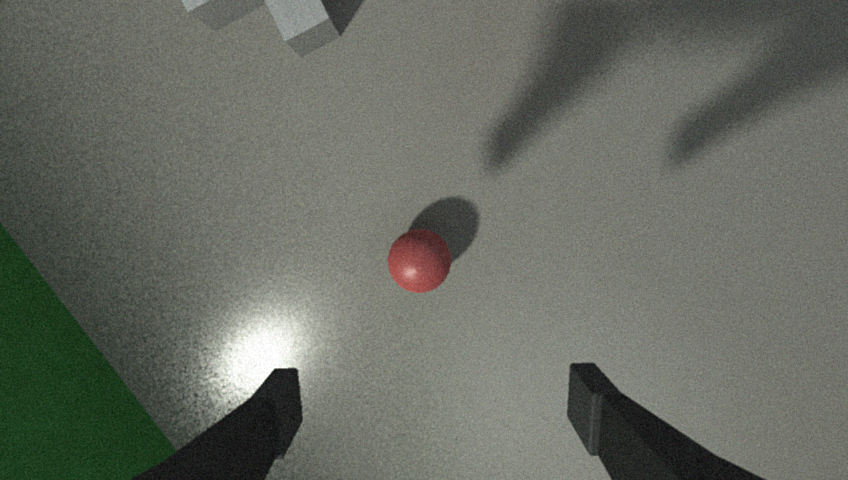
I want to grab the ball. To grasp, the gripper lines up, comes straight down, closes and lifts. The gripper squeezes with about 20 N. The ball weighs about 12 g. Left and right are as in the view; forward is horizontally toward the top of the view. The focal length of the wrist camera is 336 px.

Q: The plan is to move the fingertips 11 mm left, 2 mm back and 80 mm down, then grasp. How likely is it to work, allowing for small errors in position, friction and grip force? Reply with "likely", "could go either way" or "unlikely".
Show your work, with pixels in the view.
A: Open fingertips: [338, 303] and [485, 300]
Their height above the table: 21 mm
Way in: clear.
The fingers overlap it by 6 mm from their tips.
They only catch its edge, so the first finger pushes it aside.
Answer: unlikely

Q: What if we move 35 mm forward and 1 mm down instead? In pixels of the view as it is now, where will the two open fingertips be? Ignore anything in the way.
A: [294, 280] and [576, 274]

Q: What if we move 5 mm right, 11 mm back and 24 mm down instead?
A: [341, 380] and [554, 376]
